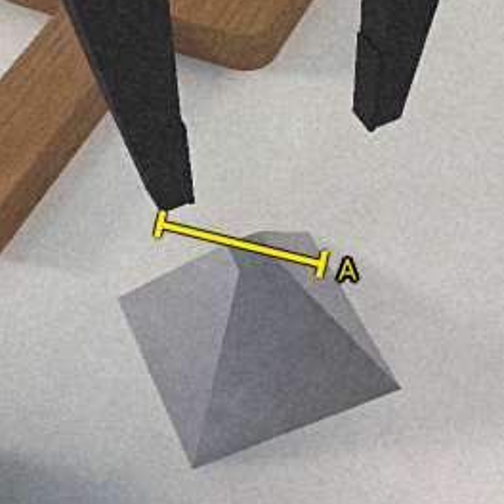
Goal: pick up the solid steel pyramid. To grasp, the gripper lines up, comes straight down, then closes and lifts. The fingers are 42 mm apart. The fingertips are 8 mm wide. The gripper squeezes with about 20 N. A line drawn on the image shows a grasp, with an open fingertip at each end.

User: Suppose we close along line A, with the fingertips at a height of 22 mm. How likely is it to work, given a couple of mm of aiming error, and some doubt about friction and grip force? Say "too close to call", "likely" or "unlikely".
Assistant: unlikely
